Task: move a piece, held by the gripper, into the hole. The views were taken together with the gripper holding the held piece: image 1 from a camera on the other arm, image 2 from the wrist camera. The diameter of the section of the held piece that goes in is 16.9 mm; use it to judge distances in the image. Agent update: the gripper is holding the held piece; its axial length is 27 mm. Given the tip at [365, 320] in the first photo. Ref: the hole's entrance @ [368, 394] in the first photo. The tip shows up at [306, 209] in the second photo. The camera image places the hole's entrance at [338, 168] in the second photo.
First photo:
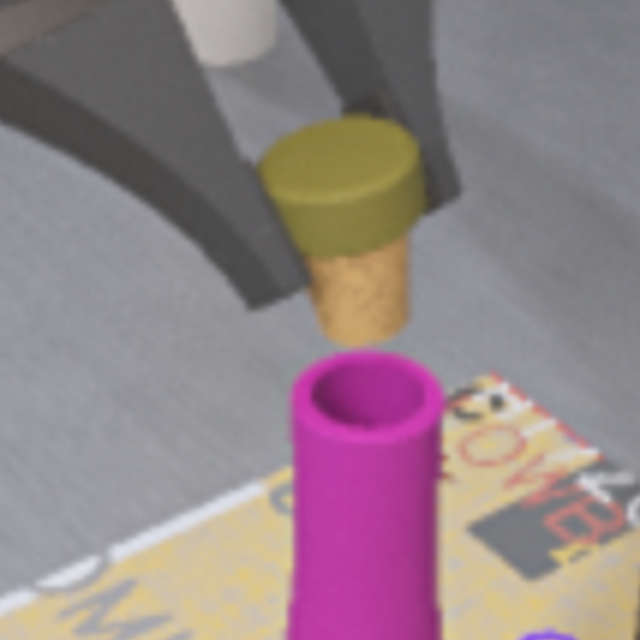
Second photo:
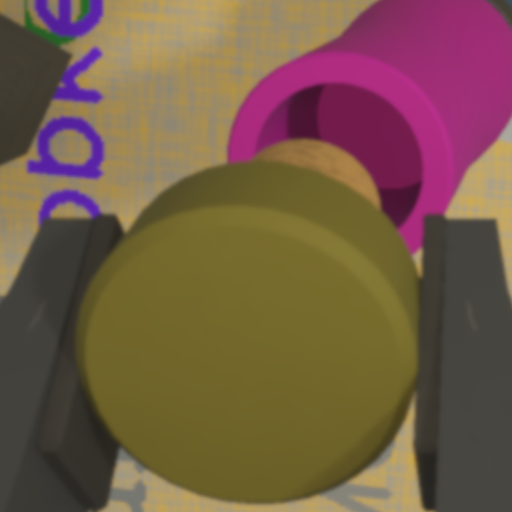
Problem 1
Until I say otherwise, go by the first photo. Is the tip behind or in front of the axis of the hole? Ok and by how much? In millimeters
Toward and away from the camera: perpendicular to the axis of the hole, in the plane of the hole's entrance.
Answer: 1 mm behind

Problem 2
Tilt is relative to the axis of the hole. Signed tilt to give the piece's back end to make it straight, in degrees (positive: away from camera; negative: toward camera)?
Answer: -2.5°

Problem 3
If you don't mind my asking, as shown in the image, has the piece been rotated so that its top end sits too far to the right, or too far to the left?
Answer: Its top end sits 9.6° too far to the left.

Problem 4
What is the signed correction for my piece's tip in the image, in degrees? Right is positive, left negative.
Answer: -9.6°

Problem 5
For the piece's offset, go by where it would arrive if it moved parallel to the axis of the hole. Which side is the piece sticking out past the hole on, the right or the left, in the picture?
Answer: left

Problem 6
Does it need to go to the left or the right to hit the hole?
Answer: right
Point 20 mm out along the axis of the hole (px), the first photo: [369, 283]
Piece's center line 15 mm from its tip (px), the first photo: [349, 232]
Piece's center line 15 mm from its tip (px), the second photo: [276, 286]
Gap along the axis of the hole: 13 mm
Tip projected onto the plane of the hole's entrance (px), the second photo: [339, 175]
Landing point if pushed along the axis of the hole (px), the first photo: [364, 392]
